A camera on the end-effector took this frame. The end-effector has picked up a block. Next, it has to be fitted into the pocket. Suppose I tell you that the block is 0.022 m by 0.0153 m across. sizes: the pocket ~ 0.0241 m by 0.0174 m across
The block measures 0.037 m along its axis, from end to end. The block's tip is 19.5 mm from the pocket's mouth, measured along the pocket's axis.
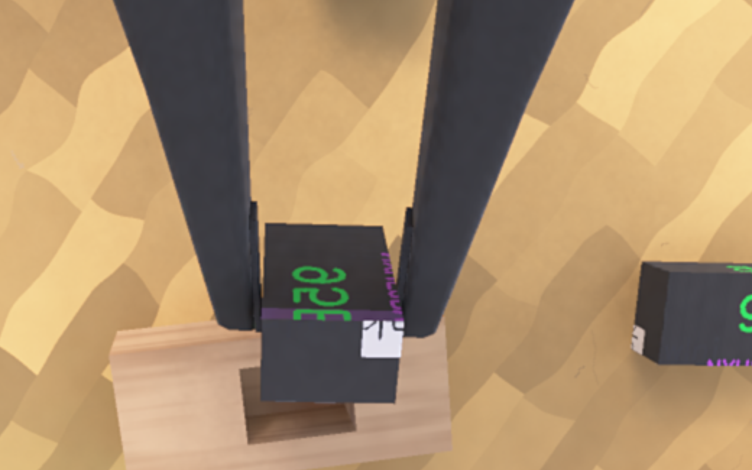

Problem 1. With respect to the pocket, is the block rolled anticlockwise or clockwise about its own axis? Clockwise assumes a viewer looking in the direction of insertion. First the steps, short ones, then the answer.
Across its leading end, its midline runs from [264, 259] to [379, 262]
Matched to the pocket, that would run from [264, 265] to [379, 256]
So it's rolled about 7° clockwise
Final answer: clockwise
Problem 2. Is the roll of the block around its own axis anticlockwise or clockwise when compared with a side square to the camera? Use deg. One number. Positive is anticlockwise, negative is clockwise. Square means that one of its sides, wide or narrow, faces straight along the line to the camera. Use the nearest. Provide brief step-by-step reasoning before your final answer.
Across its leading end, its midline runs from [264, 259] to [379, 262]
Square to the camera, that would run from [264, 265] to [379, 256]
So it's rolled about 7° clockwise
Final answer: -7
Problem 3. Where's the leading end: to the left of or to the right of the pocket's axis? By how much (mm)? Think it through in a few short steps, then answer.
Leading end at [322, 260], pocket at [298, 400]
Gap along the axis ≈ 19.5 mm
Pushed straight in, it lands at [311, 245]
Its miss has a component of 13.1 px to the right
Scale that way ≈ 4.68 px/mm
Offset = 13.1 / 4.68 = 2.8 mm
Final answer: 2.8 mm right
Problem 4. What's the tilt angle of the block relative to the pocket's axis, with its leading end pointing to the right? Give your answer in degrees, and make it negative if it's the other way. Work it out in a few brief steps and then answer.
Leading end at [322, 260]
30 mm back along its center line: [328, 340]
If it were straight, that would be at [344, 290]
The difference has a component of 14.3 px to the left
At about 6.12 px/mm, that's 14.3 / 6.12 = 2.3 mm
Its tail end leans asin(2.3 / 30) = 4° that way, so its leading end points to the right
Final answer: 4
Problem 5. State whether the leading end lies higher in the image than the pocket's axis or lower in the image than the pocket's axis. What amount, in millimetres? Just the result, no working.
33.7 mm higher
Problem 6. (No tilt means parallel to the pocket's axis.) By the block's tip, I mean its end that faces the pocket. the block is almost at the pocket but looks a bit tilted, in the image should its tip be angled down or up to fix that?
its tip should be angled down.
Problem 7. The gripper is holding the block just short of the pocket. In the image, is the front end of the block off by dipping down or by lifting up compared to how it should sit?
up
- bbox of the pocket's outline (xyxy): [238, 355, 356, 445]
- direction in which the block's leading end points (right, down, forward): [-0.04, -0.51, 0.86]
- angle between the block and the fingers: 67 degrees
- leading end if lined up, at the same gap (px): [308, 429]
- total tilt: 17 degrees
